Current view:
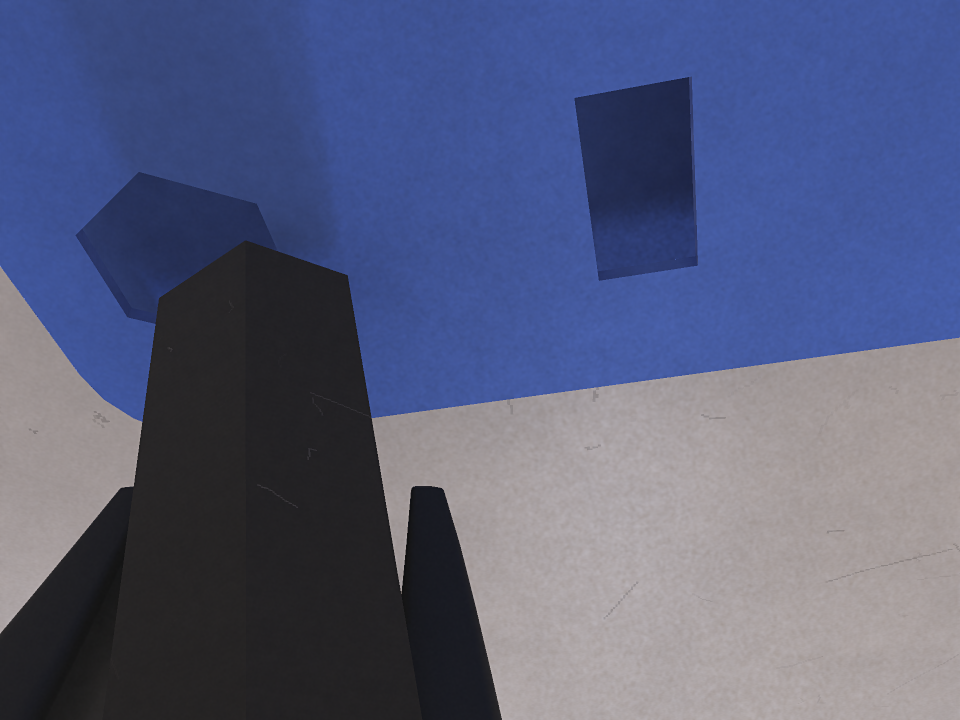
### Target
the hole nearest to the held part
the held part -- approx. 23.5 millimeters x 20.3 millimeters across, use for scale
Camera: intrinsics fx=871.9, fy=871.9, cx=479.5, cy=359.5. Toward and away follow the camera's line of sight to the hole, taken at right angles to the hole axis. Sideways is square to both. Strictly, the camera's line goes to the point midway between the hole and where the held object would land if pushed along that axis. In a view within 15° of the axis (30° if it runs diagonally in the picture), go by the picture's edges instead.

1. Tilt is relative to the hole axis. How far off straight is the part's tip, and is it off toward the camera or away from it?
9.6°, away from the camera
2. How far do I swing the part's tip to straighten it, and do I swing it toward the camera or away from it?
9.6°, toward the camera
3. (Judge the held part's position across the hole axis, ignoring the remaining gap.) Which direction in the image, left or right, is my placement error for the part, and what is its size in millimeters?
Right, 10.3 mm
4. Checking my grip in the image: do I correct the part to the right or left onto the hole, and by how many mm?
Left, 10.3 mm
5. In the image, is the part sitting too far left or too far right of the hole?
Right
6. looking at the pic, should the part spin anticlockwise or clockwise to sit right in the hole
anticlockwise
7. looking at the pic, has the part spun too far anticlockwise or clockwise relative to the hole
clockwise
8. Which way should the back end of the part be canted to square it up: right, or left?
It should be canted left.
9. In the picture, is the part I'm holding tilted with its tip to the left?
Yes
